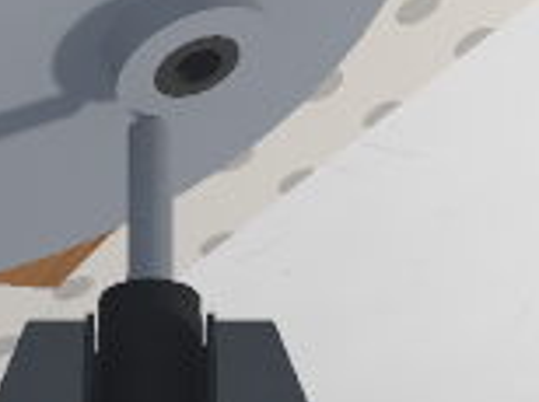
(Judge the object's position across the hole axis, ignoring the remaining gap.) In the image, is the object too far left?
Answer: Yes
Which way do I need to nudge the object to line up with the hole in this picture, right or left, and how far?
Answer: Right, 6.1 mm
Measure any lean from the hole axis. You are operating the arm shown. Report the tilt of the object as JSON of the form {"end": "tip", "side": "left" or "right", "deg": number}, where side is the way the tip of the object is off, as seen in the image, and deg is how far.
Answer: {"end": "tip", "side": "right", "deg": 20}
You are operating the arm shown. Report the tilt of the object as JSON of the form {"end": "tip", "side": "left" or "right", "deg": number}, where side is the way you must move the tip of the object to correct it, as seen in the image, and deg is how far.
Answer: {"end": "tip", "side": "left", "deg": 20}
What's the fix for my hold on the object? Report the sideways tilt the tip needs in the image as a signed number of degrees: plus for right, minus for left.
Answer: -20°
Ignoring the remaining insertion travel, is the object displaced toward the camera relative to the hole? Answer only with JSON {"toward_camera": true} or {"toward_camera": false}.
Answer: {"toward_camera": false}
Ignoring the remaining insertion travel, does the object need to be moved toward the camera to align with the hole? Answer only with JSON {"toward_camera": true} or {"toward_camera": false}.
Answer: {"toward_camera": true}
